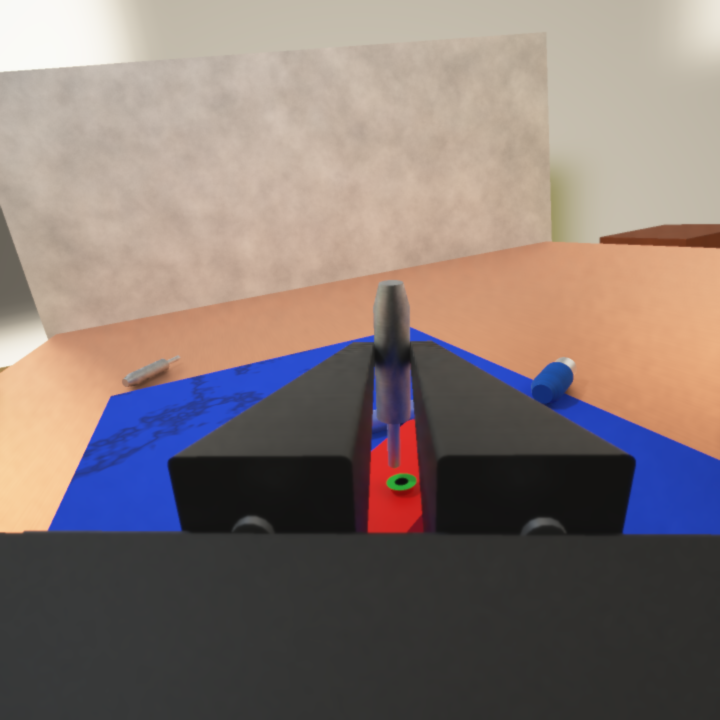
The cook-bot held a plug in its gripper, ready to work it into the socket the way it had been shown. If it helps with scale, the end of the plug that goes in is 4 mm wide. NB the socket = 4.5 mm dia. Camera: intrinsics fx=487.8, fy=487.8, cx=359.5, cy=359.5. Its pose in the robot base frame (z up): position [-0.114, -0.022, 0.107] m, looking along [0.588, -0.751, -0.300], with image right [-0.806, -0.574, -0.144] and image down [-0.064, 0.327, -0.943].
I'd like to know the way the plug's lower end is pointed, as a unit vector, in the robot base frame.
[0.12, 0.01, -0.99]

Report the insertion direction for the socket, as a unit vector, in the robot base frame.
[0.00, 0.00, -1.00]

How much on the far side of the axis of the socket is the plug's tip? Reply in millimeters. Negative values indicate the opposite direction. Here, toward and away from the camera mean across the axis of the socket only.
3.2

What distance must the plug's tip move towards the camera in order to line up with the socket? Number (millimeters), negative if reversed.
3.2

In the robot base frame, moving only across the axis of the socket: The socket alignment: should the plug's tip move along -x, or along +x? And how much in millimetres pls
-x, 3.1 mm

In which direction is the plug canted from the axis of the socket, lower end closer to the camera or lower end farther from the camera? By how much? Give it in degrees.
farther, 4°

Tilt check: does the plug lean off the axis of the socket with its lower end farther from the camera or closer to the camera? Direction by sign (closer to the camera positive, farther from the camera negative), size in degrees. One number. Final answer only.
-4
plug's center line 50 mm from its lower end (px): (391, 315)
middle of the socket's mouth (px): (401, 481)
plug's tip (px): (394, 465)
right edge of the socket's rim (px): (408, 480)
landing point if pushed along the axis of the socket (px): (395, 476)

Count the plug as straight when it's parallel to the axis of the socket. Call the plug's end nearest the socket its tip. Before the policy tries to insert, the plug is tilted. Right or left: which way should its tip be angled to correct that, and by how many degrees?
Right, 6 degrees
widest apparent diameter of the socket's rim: 14 px
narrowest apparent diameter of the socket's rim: 8 px
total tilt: 7°
